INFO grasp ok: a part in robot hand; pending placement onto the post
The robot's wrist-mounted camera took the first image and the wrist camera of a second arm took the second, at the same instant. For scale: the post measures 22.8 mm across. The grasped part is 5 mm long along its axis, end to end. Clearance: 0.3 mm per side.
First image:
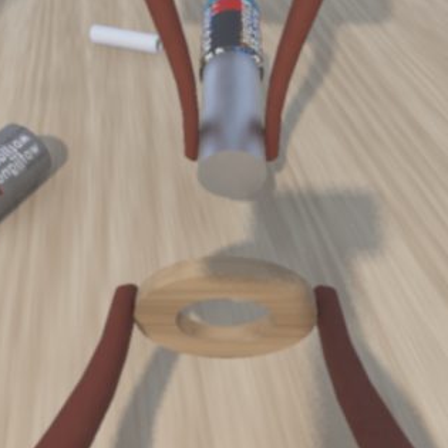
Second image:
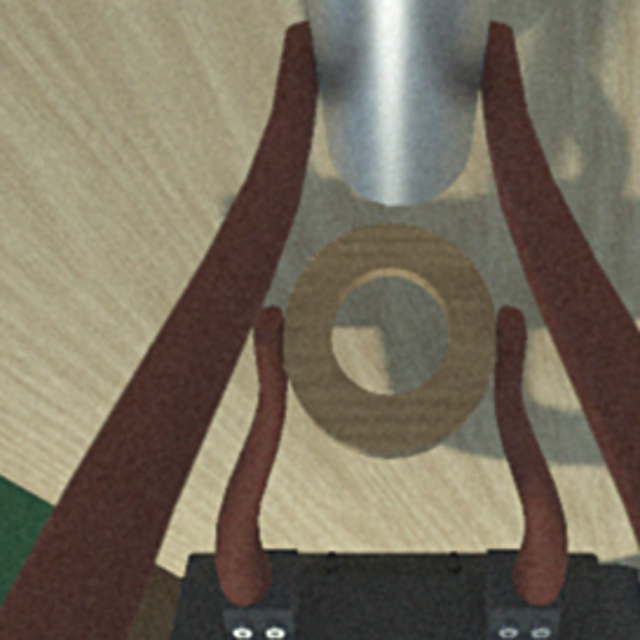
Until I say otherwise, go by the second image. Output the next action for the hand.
Move the part 0.20 cm right and 1.25 cm farther from the camera. Then slide it straight on.
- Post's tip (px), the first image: [231, 175]
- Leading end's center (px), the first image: [225, 304]
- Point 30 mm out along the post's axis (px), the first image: [232, 250]
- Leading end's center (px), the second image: [390, 328]
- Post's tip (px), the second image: [399, 135]
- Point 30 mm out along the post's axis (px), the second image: [399, 215]
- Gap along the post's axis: 5.42 cm
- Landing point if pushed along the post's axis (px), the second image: [387, 213]
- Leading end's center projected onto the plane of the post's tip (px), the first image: [226, 147]
